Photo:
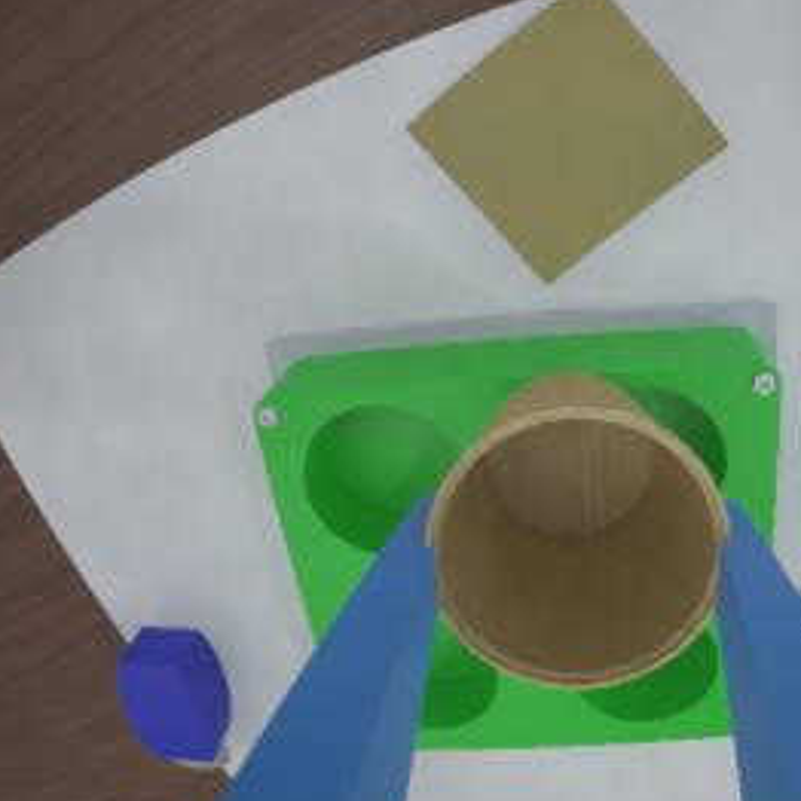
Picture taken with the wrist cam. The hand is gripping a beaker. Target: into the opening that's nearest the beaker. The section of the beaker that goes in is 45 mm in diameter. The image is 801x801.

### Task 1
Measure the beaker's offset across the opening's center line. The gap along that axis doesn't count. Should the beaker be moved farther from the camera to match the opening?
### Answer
Yes

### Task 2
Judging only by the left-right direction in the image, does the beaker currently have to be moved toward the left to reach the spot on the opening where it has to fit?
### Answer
No

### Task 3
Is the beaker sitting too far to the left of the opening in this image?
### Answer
Yes

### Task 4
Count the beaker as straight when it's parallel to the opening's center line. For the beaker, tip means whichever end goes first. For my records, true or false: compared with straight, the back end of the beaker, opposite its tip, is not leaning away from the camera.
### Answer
True

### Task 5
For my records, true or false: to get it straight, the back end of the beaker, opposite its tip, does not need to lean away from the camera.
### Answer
False

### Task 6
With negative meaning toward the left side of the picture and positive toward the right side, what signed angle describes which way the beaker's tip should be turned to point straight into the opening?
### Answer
+3°

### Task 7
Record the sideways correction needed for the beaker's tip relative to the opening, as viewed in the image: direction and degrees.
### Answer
Right, 3°
